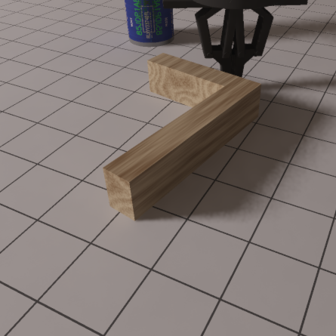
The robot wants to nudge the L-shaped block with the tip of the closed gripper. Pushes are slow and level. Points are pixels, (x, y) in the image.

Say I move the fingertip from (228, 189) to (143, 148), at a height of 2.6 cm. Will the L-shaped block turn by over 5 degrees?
Yes.
